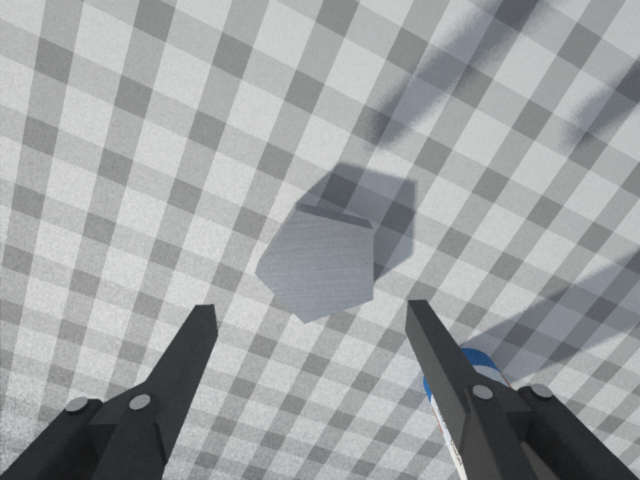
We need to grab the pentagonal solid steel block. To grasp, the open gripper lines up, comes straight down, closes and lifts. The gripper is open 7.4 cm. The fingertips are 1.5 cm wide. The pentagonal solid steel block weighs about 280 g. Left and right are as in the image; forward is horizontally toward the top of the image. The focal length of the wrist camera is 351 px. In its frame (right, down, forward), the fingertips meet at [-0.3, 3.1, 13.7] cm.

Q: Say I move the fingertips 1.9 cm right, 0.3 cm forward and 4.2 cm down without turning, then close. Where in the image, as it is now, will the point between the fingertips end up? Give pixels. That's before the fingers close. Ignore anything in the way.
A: [349, 264]

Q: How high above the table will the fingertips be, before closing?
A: 0.8 cm

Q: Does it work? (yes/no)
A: no
